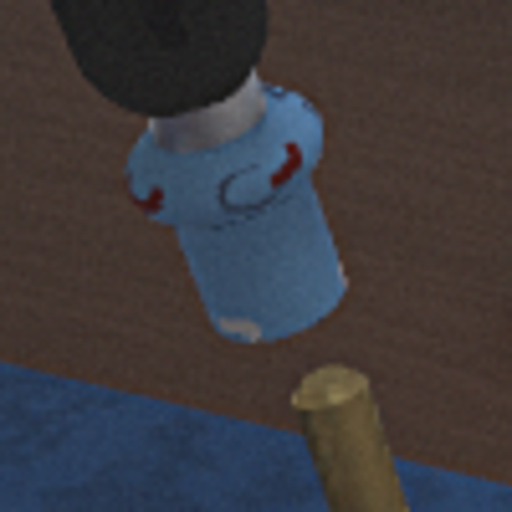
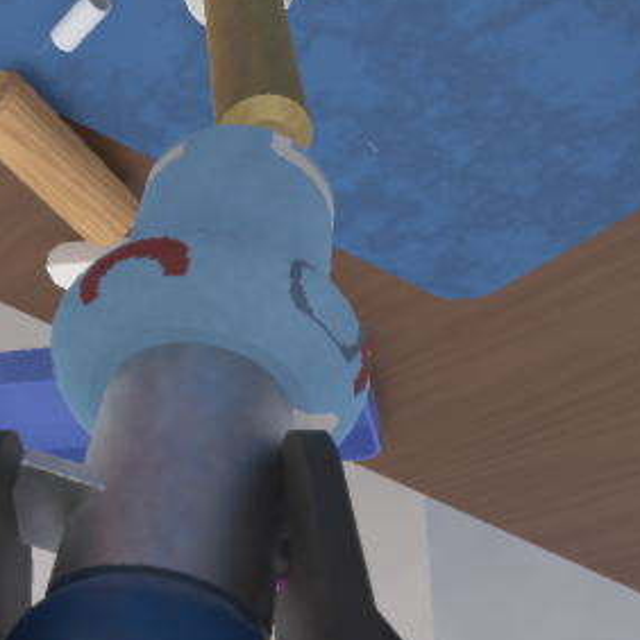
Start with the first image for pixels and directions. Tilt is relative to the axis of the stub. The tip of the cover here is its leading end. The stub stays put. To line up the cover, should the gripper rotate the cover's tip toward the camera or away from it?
Rotate the tip 10° toward the camera.

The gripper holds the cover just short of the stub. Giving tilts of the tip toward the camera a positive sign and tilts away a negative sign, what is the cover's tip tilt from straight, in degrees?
-10°

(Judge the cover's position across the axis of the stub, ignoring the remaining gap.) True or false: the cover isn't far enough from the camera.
True

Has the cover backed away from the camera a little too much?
No

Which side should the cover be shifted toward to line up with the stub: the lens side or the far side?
the far side

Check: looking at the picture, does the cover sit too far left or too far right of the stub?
Too far left

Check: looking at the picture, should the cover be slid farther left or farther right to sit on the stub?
Farther right
